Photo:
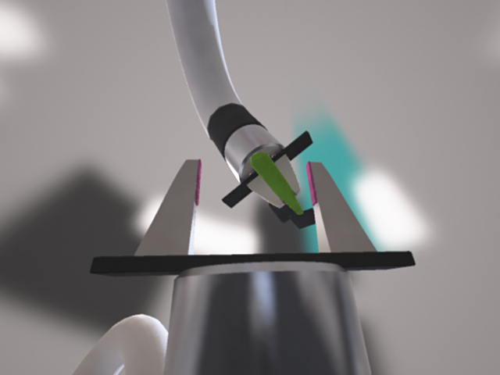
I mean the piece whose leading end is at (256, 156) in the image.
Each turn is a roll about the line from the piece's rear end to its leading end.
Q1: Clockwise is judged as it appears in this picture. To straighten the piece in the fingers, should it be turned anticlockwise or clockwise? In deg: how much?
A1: 19.7 degrees anticlockwise

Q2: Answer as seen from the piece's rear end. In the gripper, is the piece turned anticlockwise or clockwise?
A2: Anticlockwise
